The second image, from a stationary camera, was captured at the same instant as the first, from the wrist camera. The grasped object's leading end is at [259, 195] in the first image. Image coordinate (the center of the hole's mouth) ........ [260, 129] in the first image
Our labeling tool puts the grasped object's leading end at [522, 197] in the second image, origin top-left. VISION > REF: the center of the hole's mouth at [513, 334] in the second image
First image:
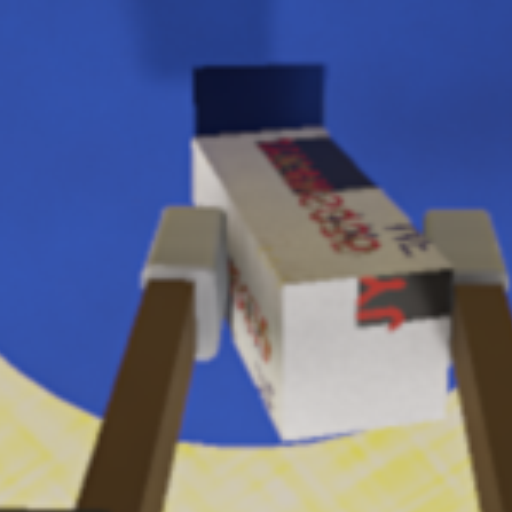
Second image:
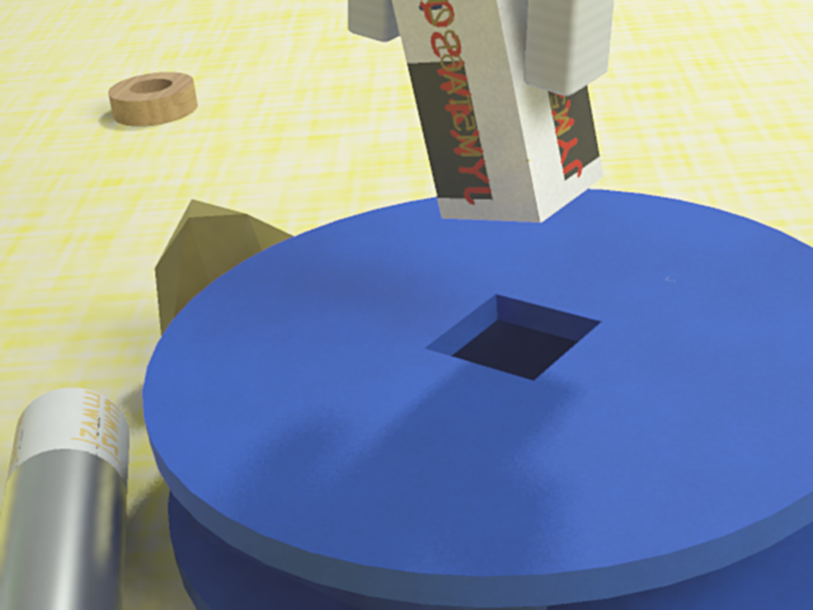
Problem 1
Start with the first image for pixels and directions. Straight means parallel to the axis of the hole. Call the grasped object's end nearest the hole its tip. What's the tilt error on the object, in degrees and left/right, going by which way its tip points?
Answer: 9° left
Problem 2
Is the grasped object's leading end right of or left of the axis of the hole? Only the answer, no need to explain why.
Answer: left
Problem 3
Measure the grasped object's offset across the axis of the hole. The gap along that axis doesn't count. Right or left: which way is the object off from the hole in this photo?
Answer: It's off to the left.
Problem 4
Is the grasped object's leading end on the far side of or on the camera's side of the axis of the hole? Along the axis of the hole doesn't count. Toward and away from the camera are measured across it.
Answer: far side
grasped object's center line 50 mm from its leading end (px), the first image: [361, 346]
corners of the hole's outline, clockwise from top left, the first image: [192, 66], [327, 62], [325, 189], [196, 194]
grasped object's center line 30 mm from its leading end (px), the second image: [486, 18]
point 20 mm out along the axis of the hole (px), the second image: [507, 230]
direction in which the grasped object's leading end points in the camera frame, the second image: [0.22, 0.90, 0.37]
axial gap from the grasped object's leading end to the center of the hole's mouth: 25.7 mm
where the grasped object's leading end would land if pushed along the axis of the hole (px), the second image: [530, 332]
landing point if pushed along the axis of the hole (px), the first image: [248, 141]
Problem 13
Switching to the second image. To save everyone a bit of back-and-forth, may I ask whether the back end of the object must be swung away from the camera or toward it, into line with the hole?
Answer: Toward
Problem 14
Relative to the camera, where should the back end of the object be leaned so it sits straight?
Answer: Toward the camera
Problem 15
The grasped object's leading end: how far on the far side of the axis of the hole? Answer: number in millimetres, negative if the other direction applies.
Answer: +0.5
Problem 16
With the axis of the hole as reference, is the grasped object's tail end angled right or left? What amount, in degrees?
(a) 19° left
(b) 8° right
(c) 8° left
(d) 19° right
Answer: c
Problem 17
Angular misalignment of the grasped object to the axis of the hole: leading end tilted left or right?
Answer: right
